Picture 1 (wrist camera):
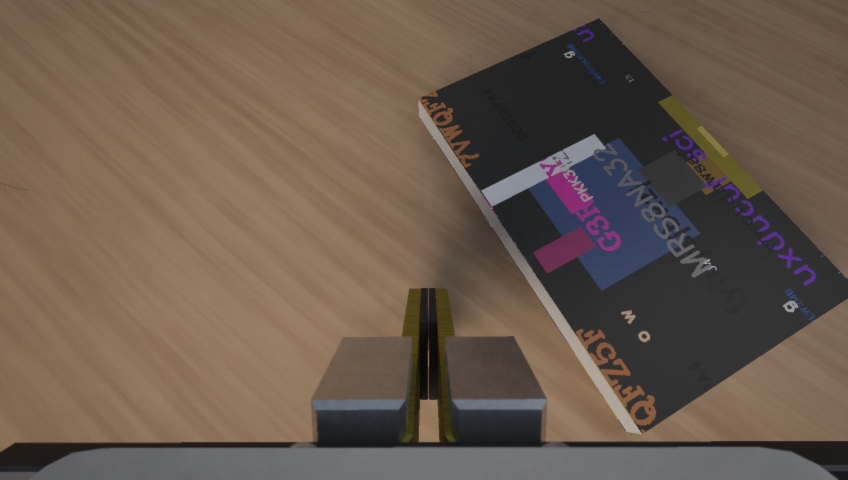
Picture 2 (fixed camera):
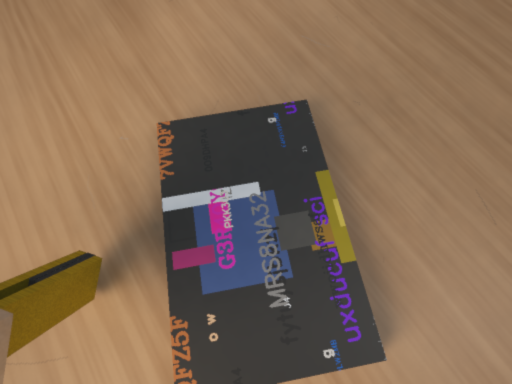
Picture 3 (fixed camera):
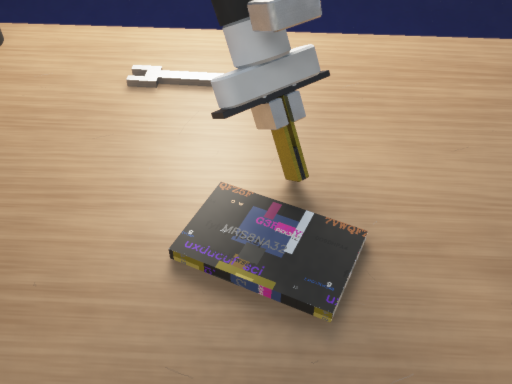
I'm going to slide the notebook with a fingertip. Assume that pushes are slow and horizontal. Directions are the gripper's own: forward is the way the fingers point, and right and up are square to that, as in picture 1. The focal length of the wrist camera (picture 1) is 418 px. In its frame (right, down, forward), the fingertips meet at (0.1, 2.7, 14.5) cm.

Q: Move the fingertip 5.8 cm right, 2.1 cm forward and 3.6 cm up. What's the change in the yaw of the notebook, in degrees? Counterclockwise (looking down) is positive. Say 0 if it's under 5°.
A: 0

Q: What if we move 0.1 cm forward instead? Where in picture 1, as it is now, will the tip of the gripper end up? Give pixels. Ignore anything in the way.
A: (428, 318)

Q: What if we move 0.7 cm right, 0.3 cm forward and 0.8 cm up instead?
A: (448, 293)
